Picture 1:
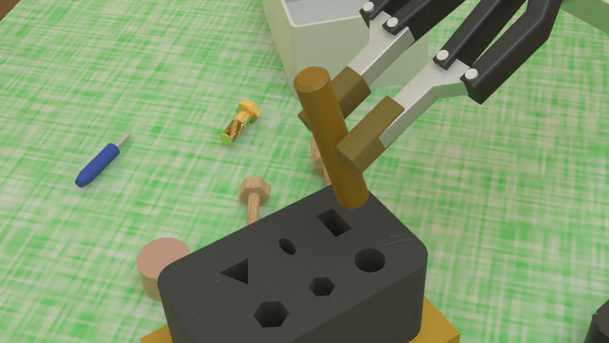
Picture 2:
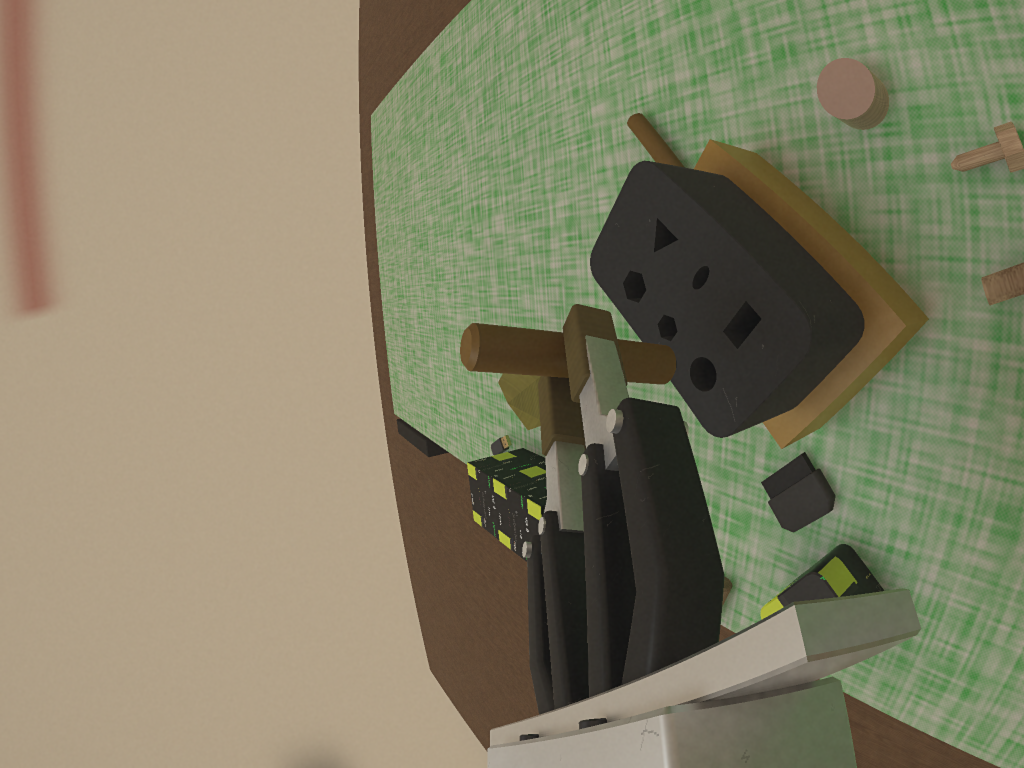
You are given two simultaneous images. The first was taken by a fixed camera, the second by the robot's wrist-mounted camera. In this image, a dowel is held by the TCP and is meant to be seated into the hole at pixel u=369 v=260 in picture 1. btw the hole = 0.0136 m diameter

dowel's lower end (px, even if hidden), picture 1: (354, 198)
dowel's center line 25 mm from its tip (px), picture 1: (340, 159)
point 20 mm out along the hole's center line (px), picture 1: (370, 229)
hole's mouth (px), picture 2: (702, 374)
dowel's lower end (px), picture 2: (666, 365)
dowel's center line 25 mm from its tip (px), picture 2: (605, 359)
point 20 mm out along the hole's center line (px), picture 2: (669, 382)
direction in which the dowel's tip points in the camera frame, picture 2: [0.91, 0.05, 0.40]
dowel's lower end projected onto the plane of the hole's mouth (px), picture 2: (717, 354)
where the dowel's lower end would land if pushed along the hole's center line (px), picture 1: (354, 244)
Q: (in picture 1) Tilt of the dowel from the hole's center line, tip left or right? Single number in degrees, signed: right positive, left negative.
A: 13
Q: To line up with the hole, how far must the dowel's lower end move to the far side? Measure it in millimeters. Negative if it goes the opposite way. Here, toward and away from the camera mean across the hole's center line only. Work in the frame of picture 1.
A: -8.8
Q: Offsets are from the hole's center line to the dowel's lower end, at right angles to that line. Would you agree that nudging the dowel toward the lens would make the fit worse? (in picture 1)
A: No
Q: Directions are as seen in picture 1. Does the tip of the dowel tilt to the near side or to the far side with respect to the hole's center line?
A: far side
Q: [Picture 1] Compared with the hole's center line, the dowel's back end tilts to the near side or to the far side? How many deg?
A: 5 deg to the near side
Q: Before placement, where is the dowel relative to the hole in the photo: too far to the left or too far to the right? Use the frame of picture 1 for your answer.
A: It's too far to the left.
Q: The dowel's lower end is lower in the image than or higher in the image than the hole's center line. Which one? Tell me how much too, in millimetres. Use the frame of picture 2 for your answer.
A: 6.2 mm higher
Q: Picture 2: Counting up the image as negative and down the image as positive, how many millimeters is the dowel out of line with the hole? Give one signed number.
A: -6.2 mm
